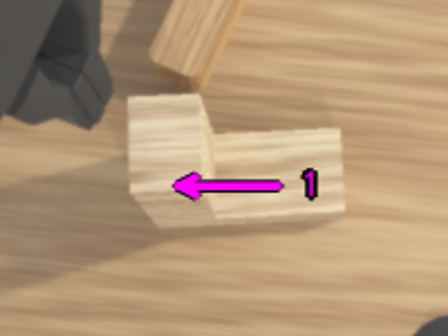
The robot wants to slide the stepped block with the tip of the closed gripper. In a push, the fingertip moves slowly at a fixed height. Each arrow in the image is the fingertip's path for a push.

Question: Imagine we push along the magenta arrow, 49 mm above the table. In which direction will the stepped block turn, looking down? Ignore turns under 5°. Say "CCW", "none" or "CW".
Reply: CW
